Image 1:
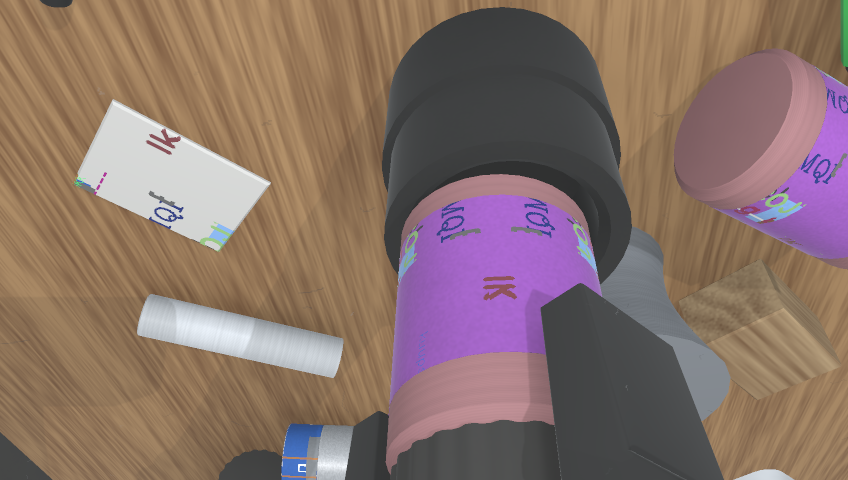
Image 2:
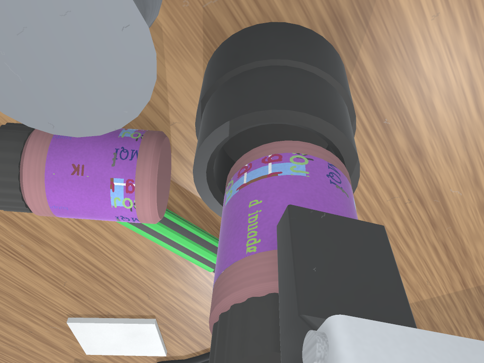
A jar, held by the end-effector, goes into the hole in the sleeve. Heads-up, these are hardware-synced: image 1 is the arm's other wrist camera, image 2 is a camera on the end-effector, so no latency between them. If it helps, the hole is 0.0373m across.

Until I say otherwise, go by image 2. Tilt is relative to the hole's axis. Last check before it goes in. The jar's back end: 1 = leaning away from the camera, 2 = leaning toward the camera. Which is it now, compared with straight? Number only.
2
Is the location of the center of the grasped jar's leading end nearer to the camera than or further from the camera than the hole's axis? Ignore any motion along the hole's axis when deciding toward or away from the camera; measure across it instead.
Further
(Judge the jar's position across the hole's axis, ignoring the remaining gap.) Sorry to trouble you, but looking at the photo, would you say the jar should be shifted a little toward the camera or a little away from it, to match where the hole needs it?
toward
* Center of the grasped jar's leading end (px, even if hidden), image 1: (493, 237)
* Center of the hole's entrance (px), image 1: (506, 240)
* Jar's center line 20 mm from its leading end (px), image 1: (498, 319)
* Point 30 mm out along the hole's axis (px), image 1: (517, 364)
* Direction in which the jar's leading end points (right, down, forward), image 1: [0.03, -0.72, 0.69]
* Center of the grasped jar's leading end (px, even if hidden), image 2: (287, 185)
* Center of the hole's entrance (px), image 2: (275, 178)
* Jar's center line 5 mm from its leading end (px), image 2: (287, 197)
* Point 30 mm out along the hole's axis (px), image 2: (276, 261)
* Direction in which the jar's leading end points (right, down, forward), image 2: [0.06, -0.67, 0.74]
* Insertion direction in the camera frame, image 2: [0.04, -0.69, 0.72]
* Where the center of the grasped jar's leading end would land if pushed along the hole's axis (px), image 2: (287, 181)
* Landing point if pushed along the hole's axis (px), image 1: (493, 231)
